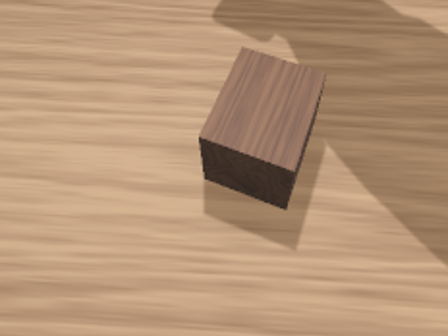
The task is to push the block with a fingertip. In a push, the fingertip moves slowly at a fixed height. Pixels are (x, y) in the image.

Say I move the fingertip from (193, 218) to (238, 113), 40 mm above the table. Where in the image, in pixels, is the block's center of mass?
(263, 127)

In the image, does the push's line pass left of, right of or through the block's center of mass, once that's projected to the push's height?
Left of it

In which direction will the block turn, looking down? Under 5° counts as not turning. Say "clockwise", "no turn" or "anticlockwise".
clockwise
